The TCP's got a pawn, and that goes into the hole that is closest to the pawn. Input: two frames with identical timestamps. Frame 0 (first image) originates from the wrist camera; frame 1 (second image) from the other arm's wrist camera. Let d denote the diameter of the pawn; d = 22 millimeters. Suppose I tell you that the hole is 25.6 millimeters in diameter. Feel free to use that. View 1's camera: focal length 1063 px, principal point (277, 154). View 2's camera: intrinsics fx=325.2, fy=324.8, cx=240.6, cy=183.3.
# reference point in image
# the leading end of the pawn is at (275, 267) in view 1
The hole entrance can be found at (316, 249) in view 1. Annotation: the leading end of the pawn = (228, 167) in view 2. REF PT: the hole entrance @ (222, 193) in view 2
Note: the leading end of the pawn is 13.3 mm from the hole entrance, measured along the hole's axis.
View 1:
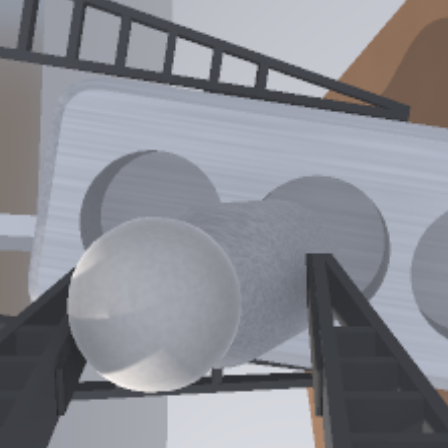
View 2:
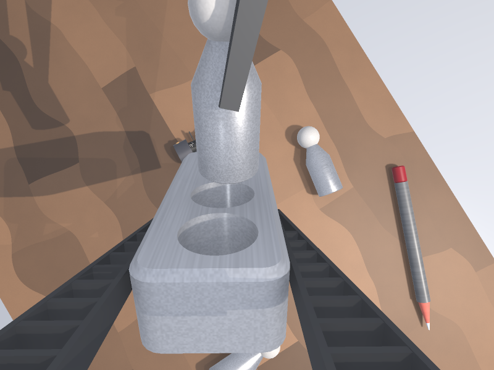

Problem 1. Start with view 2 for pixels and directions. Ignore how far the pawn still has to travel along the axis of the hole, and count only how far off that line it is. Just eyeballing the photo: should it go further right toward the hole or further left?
It should go further left.

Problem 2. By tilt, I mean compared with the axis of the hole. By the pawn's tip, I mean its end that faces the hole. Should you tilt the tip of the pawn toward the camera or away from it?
toward

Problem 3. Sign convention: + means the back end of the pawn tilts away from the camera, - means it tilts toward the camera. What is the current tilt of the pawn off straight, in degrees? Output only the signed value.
-13

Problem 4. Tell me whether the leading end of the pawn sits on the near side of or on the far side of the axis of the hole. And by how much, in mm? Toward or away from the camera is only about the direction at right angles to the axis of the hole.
6 mm to the near side

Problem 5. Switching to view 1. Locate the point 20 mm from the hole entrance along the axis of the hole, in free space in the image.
(316, 260)

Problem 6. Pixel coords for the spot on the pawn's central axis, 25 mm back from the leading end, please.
(229, 281)

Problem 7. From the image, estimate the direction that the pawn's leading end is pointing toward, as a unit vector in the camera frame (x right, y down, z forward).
[0.26, 0.03, 0.97]

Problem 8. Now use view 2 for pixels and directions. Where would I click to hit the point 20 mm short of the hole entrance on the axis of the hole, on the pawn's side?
(221, 145)

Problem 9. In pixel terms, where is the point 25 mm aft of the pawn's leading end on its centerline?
(226, 102)

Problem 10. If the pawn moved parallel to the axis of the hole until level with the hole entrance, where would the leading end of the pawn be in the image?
(229, 200)

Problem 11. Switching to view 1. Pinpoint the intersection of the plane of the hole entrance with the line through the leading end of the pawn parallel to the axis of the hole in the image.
(279, 259)

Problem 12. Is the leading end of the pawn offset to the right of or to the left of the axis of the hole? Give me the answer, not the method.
Left

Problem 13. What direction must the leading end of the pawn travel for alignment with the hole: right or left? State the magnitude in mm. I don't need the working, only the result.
7 mm right
